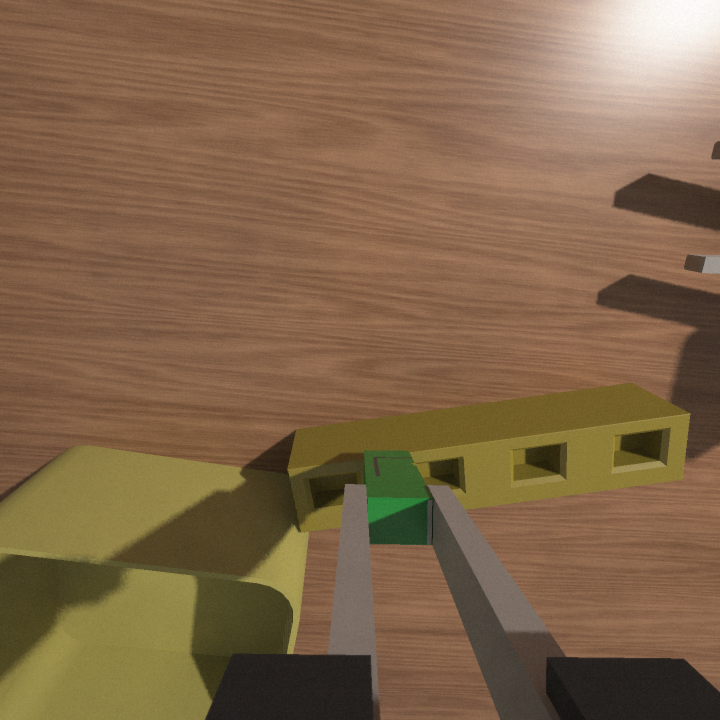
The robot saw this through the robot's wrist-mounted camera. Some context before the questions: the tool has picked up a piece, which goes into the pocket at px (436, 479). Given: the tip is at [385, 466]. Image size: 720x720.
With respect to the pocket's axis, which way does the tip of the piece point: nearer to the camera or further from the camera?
further
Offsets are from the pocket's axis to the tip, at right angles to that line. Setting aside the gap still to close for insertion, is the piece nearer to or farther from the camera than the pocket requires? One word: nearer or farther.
nearer
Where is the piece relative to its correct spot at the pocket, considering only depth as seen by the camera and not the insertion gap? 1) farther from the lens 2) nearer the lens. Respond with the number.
2
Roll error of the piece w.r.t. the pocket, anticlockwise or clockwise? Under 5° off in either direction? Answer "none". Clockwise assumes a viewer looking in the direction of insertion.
clockwise
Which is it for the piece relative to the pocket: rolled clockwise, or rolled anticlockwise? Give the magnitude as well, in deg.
clockwise, 9°
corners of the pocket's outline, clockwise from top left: [411, 467], [459, 460], [461, 491], [414, 497]
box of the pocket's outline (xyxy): [411, 460, 461, 497]
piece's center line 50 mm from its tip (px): [396, 509]
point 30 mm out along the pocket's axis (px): [453, 524]
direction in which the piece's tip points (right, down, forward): [0.00, -0.01, 1.00]
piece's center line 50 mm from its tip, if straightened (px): [401, 552]
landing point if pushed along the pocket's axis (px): [384, 460]
